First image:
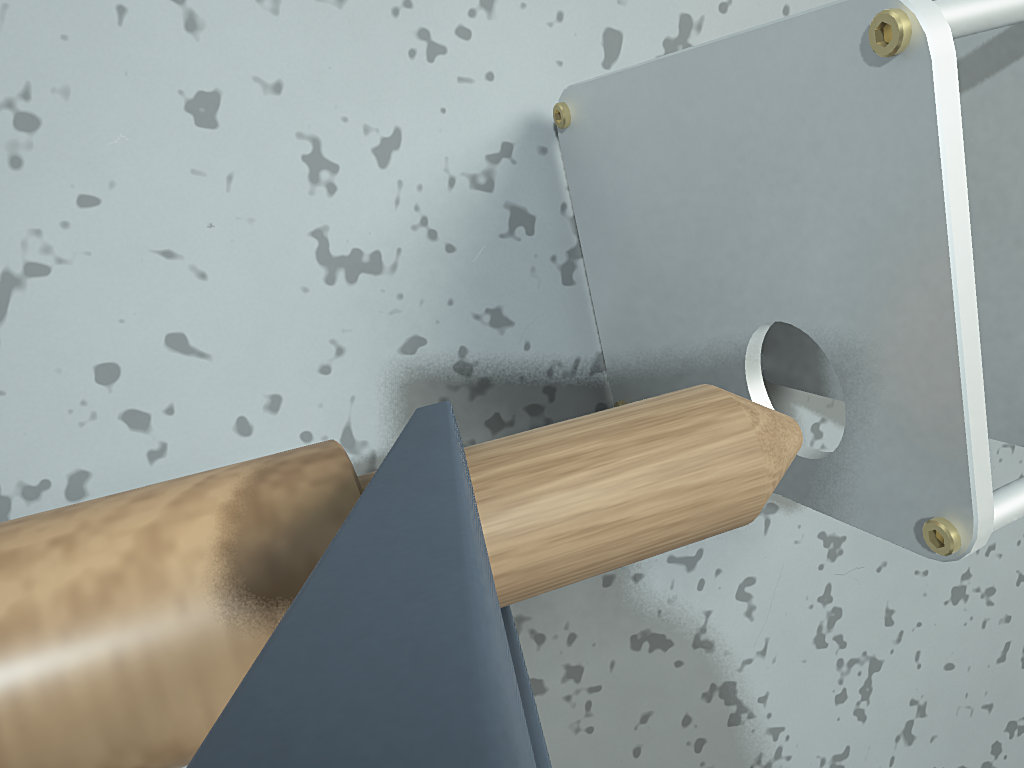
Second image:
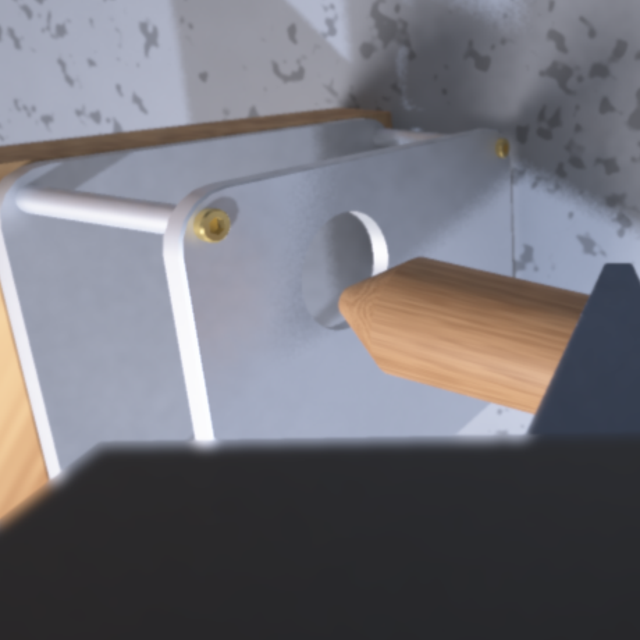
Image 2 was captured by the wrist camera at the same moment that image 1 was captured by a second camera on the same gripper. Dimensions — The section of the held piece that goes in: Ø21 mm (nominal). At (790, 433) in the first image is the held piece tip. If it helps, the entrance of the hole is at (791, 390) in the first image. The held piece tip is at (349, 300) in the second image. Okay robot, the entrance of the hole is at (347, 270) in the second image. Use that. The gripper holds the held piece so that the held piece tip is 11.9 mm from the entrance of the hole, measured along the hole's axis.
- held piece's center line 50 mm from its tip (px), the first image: (476, 528)
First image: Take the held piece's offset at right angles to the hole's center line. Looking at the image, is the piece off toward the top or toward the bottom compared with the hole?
It's off toward the bottom of the image.
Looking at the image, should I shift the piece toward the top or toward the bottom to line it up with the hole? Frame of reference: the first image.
Shift it toward the top of the image.
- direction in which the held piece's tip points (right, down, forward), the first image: [0.92, -0.23, 0.33]
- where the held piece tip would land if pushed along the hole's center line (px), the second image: (295, 290)
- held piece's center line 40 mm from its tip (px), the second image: (555, 352)
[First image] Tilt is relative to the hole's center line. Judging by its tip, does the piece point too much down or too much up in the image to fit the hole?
down
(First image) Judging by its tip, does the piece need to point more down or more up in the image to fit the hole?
up
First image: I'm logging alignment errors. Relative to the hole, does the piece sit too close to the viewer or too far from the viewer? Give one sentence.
It sits too close to the viewer.
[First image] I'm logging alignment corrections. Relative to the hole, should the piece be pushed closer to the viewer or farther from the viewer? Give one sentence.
It should be pushed farther from the viewer.
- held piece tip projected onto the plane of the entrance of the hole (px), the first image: (852, 408)
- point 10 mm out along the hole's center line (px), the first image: (743, 409)
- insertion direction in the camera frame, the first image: [0.89, -0.31, 0.33]
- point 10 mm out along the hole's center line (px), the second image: (389, 277)
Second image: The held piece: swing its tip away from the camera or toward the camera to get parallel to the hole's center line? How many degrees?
away, 3°
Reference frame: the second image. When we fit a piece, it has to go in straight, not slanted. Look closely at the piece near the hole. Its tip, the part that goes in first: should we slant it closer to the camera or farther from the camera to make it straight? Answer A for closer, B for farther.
B
